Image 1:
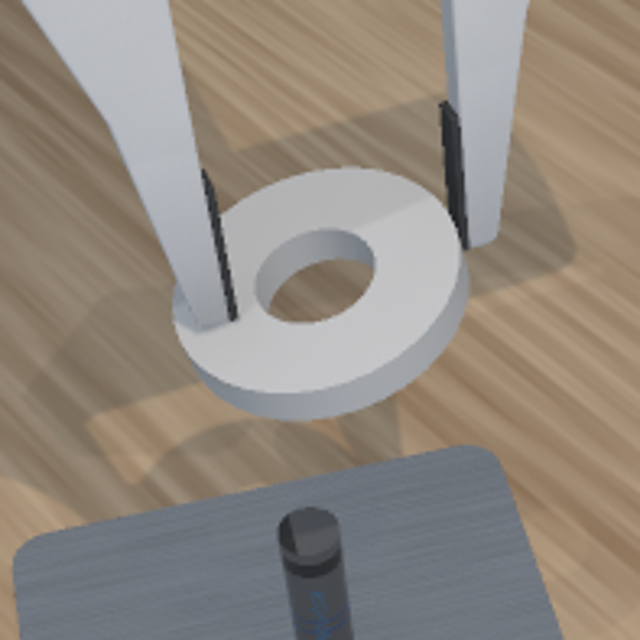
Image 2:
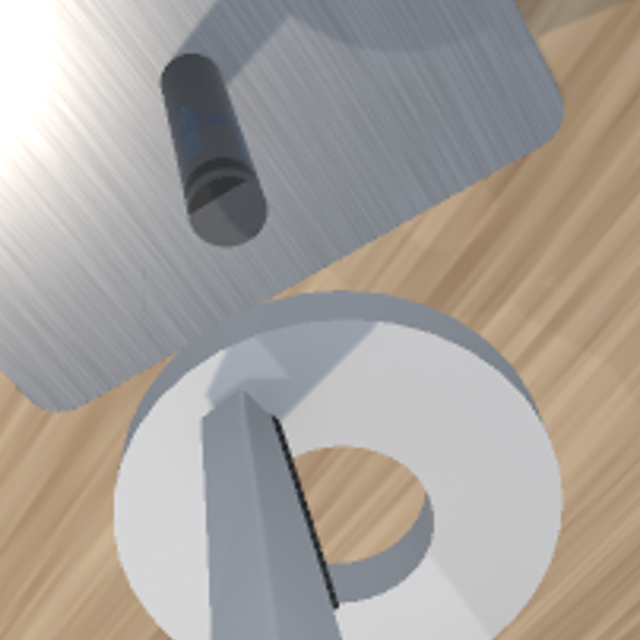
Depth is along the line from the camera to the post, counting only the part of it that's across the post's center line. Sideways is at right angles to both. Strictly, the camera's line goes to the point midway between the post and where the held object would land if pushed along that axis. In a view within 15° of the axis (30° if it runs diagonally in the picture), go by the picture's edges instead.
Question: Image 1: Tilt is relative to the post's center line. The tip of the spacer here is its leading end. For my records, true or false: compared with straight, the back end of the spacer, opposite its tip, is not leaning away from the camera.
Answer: True
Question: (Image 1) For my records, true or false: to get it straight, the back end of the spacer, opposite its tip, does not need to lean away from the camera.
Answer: False
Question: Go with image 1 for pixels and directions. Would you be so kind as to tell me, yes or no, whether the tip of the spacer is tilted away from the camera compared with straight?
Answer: Yes
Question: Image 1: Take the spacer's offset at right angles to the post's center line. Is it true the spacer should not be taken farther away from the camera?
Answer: Yes
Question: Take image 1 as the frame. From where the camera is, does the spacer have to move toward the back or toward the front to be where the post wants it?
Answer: front
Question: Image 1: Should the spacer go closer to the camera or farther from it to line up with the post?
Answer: Closer
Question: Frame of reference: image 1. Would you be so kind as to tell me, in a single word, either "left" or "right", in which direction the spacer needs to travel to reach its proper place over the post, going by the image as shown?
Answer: left
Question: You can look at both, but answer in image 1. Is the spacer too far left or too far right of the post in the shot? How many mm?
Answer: Right, 8 mm
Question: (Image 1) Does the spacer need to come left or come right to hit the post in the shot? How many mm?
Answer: Left, 8 mm
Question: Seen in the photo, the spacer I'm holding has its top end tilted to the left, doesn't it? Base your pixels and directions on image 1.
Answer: Yes
